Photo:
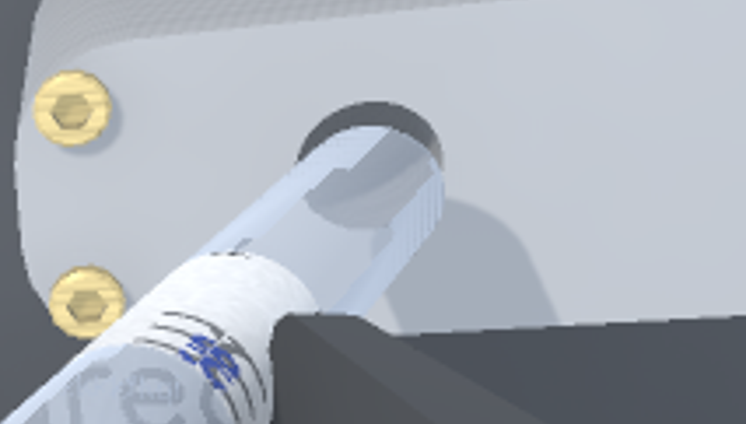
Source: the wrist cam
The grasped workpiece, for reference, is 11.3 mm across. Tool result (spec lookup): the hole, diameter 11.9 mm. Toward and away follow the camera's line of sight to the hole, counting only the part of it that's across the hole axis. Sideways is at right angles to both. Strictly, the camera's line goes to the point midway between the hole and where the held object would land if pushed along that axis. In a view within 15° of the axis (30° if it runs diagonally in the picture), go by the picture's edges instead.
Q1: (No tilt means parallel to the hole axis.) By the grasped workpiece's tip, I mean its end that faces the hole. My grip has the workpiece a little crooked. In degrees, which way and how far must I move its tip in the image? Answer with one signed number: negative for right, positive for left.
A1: 14.8°
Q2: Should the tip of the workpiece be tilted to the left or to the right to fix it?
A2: The tip should be tilted to the left.
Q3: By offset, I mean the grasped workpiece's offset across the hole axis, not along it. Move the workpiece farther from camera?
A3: Yes
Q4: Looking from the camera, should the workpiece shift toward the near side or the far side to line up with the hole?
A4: Far side
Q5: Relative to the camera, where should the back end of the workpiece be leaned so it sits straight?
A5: Away from the camera
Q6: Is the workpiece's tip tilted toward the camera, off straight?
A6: No.
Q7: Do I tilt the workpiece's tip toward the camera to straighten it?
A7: Yes.
